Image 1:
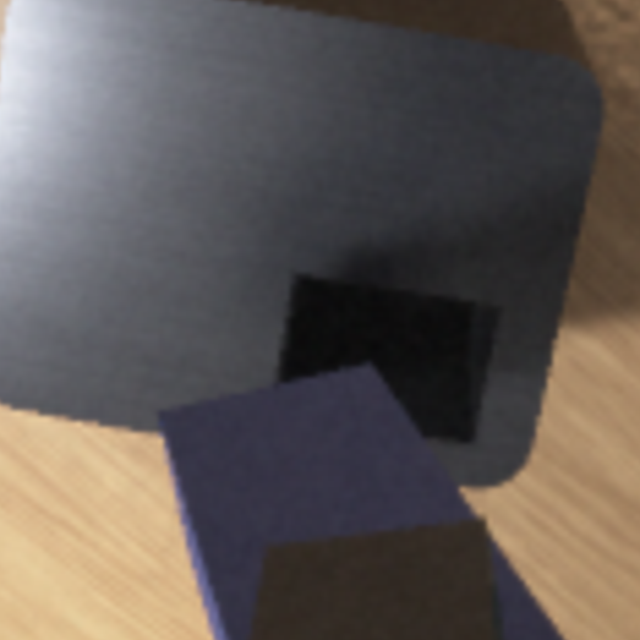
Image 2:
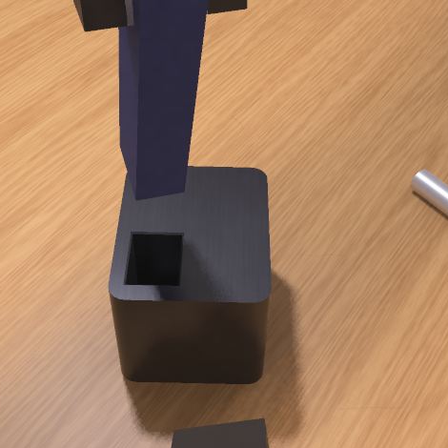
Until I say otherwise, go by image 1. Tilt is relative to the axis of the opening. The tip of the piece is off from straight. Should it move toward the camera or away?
toward
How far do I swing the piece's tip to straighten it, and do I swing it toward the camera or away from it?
5.7°, toward the camera
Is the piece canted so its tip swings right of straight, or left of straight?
Left
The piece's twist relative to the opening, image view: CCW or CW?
CCW
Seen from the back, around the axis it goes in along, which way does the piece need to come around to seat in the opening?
Clockwise
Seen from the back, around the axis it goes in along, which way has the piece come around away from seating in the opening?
Counterclockwise
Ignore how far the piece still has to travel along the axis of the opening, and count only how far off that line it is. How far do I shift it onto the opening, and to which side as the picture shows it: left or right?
13.7 mm to the right
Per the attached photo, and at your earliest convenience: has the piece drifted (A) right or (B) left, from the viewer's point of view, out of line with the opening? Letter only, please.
B
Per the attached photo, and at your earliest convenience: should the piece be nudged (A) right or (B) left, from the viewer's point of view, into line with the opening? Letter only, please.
A
